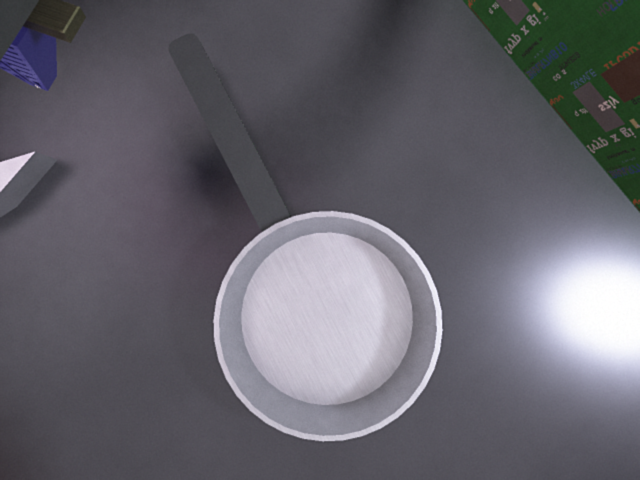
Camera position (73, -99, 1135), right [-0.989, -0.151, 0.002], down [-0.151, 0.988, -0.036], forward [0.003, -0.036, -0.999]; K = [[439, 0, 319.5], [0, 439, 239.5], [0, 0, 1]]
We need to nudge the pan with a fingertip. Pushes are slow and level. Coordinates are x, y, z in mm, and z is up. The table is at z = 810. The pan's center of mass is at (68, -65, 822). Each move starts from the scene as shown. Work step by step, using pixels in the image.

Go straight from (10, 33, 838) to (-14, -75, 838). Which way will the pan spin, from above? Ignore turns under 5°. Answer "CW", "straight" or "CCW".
Center of mass: (319, 304)
Path: (382, 466) to (441, 311)
Looking along the push, its line passes 78 mm right of the center of mass.
Pushing on the right turns it counterclockwise.
Answer: CCW

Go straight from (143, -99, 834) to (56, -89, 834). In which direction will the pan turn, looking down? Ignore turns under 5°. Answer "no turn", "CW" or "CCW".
Center of mass: (319, 304)
Path: (218, 241) to (342, 273)
Looking along the push, its line passes 25 mm left of the center of mass.
Pushing on the left turns it clockwise.
Answer: CW
